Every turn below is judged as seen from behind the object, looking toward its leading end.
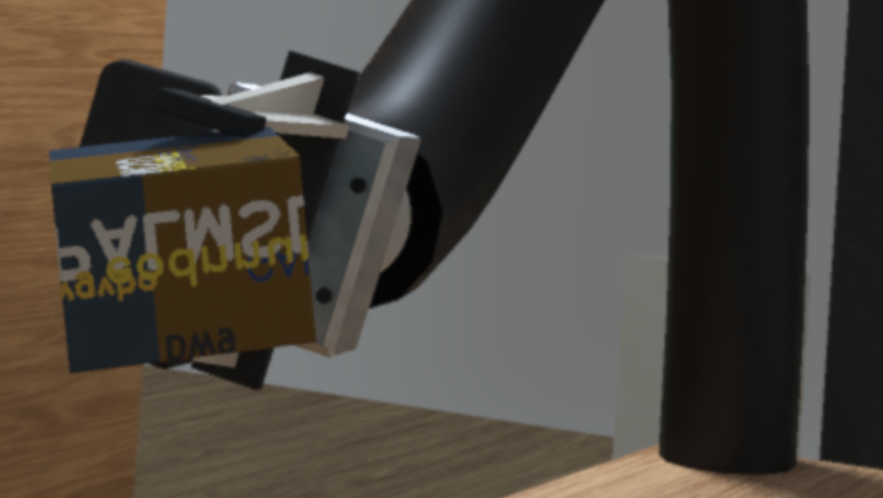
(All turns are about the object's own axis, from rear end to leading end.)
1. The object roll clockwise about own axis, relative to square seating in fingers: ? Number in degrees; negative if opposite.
22.6
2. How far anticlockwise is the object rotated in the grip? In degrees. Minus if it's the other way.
-22.6
